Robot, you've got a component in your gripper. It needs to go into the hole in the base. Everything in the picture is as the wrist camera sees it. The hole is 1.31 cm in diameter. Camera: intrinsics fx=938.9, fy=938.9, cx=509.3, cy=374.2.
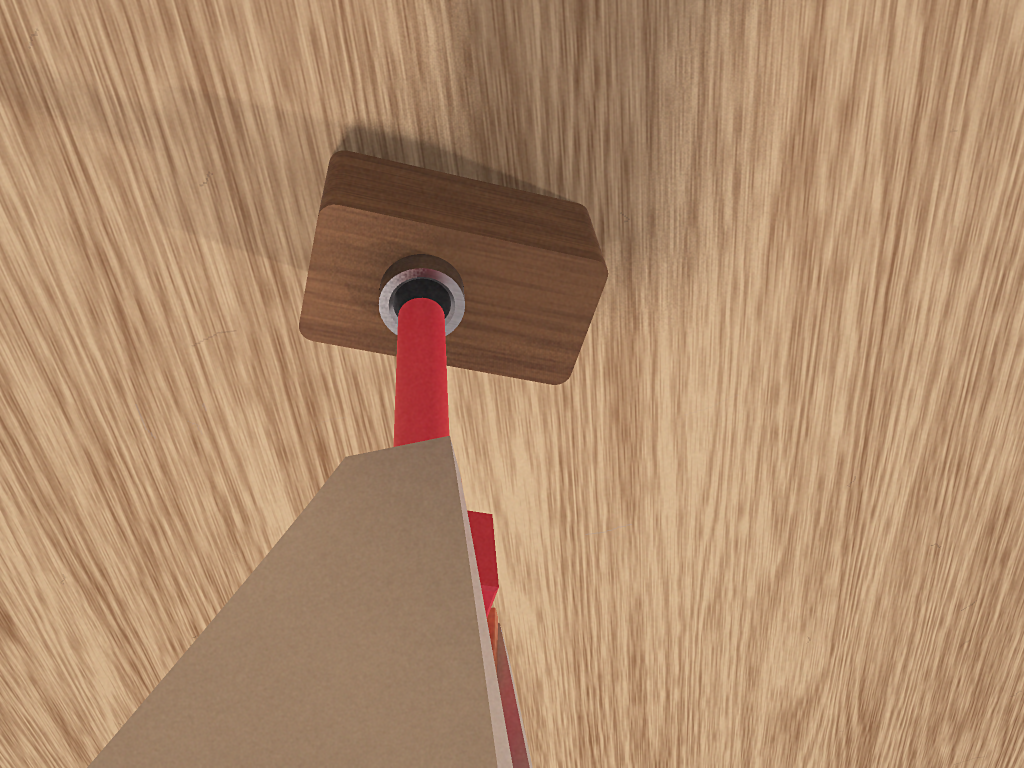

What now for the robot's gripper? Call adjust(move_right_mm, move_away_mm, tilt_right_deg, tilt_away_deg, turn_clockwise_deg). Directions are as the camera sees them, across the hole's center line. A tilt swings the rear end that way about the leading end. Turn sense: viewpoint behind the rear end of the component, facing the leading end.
adjust(0.1, 0.9, 0, 0, 0)
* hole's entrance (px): (422, 306)
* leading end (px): (421, 317)
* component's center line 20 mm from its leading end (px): (421, 369)
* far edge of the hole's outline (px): (422, 330)
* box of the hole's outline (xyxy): [392, 280, 450, 330]
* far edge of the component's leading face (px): (421, 337)
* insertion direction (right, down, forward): [-0.08, -0.57, 0.82]
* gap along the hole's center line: 6.5 mm
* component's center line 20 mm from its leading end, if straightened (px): (421, 369)
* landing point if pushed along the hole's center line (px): (421, 302)
